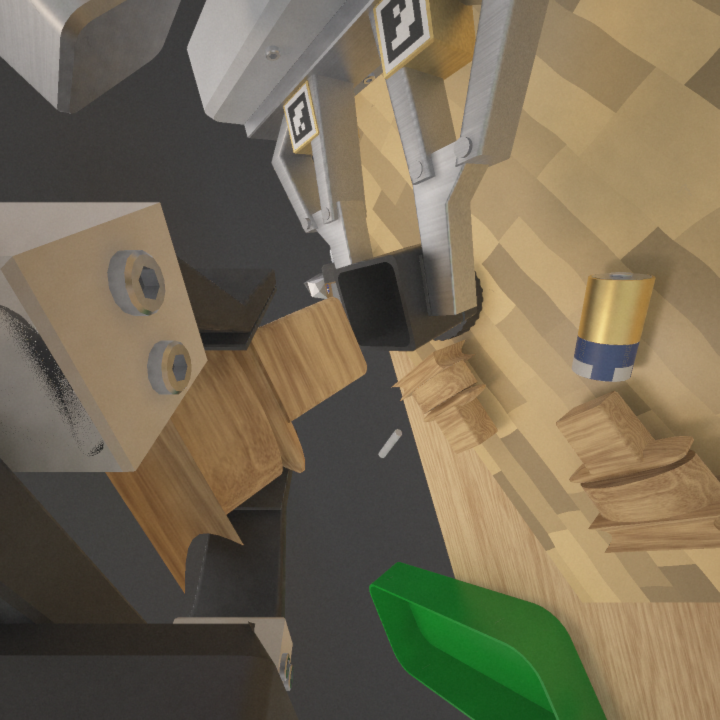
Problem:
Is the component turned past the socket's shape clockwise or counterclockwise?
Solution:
counterclockwise

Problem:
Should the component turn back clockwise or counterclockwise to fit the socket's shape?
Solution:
clockwise

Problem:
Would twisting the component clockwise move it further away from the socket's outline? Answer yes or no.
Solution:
No

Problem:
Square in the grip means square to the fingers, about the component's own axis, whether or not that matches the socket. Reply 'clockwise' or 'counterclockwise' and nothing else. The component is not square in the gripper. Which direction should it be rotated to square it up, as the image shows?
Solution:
clockwise

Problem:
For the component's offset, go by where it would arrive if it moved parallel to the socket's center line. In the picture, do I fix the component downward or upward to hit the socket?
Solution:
Fix it upward in the picture.

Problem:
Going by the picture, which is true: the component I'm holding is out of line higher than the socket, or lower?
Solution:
lower

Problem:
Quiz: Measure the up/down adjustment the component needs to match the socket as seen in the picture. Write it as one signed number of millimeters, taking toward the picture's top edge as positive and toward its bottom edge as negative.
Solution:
+4.1 mm

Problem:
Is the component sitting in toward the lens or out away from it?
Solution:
out

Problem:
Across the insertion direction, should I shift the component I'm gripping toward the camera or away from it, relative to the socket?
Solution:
I should shift it toward the camera.

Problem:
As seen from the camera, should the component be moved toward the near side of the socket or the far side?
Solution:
near

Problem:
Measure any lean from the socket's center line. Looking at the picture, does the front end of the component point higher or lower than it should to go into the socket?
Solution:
higher

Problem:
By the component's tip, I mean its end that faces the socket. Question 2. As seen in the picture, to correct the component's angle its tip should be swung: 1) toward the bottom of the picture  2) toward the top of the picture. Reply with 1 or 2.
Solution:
1

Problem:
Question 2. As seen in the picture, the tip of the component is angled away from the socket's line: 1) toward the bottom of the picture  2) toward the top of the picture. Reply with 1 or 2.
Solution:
2
